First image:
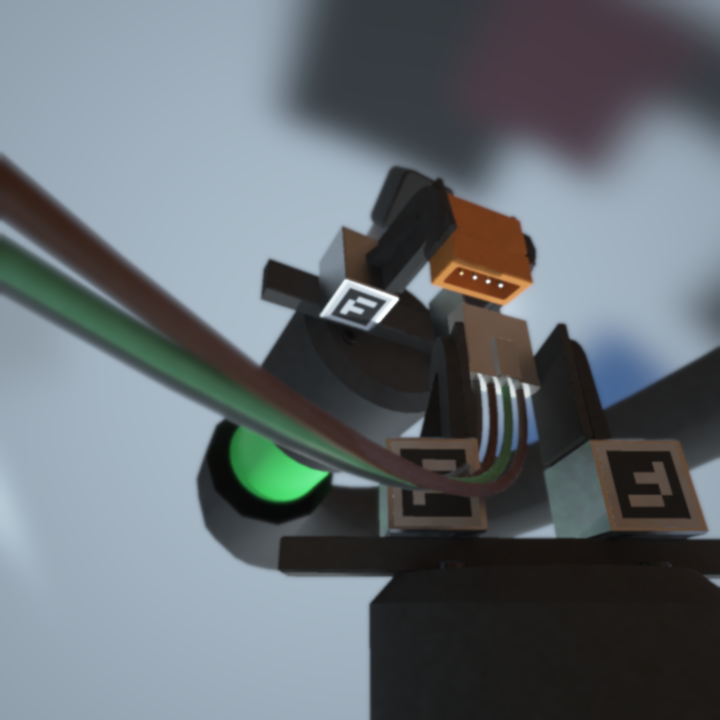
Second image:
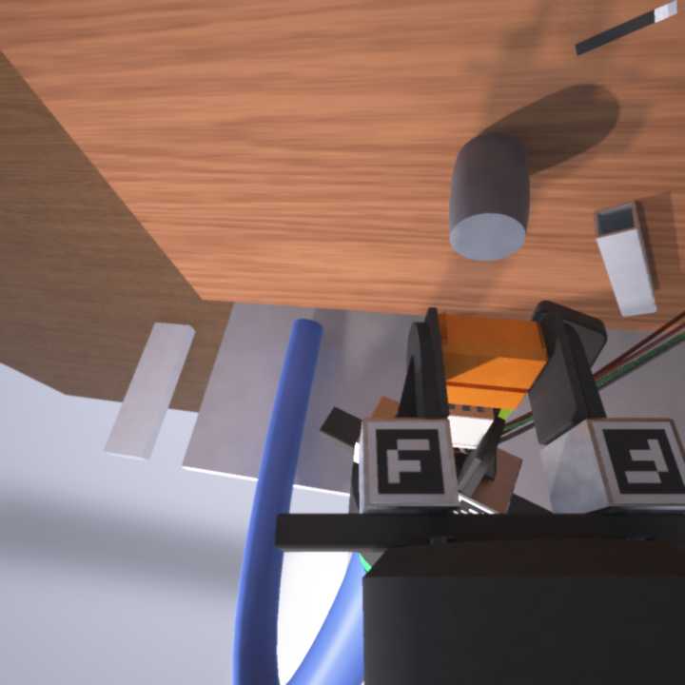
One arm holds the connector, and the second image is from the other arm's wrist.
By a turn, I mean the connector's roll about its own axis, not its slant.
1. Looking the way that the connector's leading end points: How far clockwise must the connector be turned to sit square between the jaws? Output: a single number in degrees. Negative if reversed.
-22
